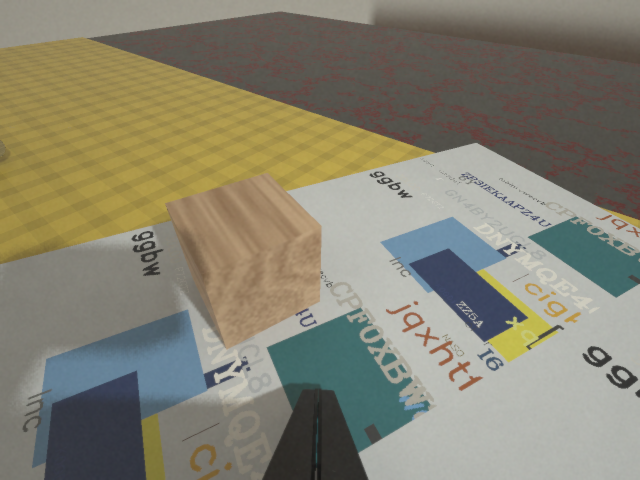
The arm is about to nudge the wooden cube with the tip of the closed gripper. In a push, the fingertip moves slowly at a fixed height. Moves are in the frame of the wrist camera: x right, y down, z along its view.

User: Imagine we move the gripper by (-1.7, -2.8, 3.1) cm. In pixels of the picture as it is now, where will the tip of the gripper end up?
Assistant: (280, 296)

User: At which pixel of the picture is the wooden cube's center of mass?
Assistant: (248, 256)

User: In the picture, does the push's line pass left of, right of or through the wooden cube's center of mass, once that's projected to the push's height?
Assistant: Right of it

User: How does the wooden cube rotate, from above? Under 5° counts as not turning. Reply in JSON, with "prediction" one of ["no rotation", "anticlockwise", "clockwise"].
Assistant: {"prediction": "anticlockwise"}
